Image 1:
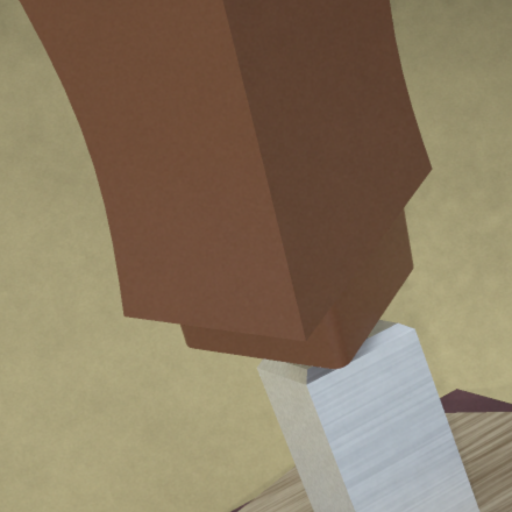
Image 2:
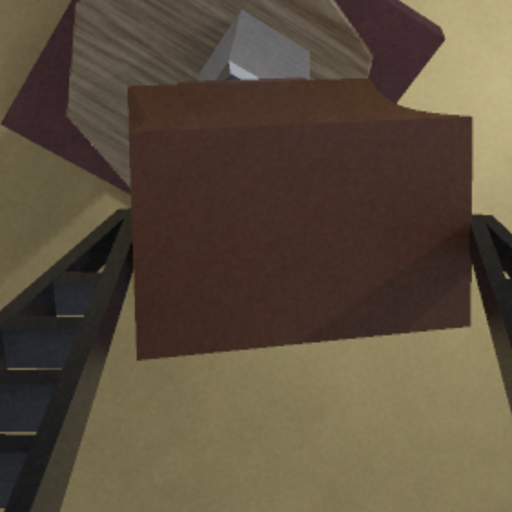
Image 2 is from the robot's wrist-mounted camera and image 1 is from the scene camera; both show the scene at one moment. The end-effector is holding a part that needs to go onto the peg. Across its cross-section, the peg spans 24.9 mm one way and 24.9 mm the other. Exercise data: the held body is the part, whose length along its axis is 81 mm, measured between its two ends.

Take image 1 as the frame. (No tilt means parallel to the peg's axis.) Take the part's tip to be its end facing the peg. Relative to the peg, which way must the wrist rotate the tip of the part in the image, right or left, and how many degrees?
Right, 6 degrees

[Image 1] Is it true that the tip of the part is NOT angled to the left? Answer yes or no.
no

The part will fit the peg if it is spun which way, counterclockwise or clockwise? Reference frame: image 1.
clockwise

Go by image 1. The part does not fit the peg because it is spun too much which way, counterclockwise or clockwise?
counterclockwise

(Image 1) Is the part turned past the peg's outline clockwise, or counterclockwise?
counterclockwise

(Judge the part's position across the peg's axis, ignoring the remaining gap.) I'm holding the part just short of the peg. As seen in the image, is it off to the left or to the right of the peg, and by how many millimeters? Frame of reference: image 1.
To the left, 2.8 mm

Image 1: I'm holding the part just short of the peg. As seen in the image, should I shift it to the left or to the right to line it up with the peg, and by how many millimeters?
To the right, 2.8 mm

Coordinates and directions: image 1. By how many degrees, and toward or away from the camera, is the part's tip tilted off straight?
20 degrees, away from the camera.

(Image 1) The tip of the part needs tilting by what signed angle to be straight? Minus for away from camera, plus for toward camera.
+20°

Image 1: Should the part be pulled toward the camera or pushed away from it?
pulled

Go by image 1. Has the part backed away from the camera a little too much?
Yes

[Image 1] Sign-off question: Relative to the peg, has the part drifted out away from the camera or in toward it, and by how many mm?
Out away from the camera, 1.1 mm

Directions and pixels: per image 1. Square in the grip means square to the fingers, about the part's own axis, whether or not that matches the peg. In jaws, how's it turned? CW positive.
-2°

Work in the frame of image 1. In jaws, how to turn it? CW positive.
+2°
